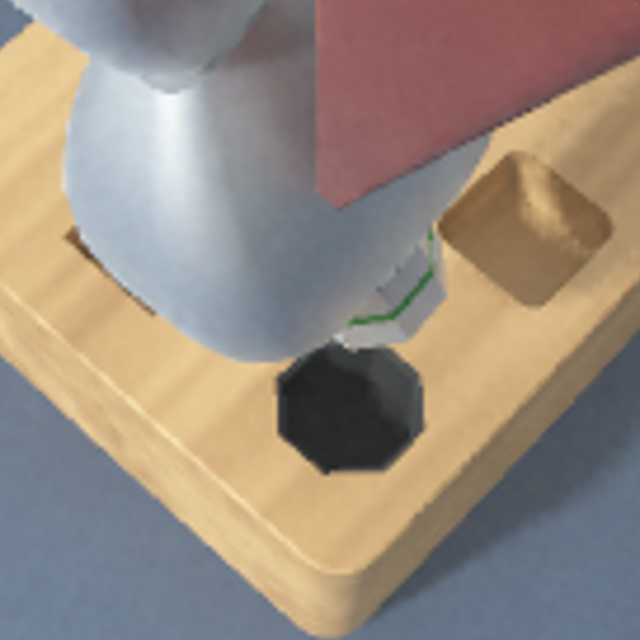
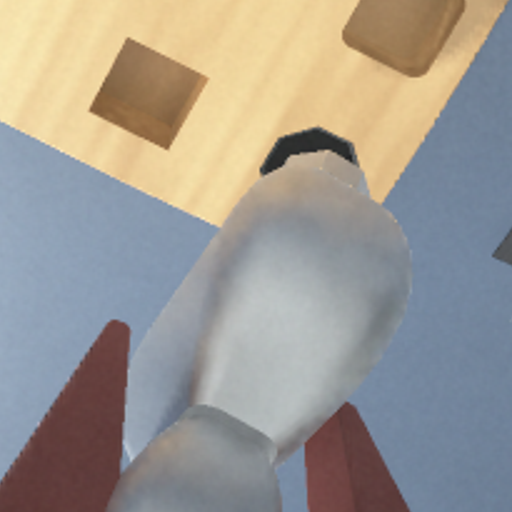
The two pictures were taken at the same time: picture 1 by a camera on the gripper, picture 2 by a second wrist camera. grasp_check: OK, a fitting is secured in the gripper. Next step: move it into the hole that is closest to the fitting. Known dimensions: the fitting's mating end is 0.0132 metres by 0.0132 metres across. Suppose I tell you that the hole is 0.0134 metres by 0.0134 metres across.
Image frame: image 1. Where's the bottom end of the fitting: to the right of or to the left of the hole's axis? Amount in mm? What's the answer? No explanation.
right, 1.0 mm
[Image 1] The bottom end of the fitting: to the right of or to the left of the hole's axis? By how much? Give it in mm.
right, 1.0 mm
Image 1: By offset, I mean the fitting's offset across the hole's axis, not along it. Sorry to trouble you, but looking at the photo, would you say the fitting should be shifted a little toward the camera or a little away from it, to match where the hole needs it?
toward
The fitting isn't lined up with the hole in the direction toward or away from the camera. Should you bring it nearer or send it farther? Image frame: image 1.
Nearer
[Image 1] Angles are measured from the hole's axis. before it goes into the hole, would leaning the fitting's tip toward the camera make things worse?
no
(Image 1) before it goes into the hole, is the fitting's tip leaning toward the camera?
no
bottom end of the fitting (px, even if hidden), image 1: (377, 284)
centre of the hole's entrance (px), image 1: (350, 404)
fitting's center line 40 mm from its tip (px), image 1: (253, 69)
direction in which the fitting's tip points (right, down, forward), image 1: [0.28, 0.38, 0.88]
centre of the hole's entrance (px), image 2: (311, 173)
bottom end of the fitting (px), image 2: (322, 191)
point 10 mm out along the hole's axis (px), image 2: (315, 204)
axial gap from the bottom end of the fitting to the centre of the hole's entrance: 16.7 mm
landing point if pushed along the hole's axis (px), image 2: (314, 140)
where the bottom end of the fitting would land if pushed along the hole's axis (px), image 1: (367, 356)
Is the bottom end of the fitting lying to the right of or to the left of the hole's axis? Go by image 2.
right
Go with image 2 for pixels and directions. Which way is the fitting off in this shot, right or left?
It's off to the right.
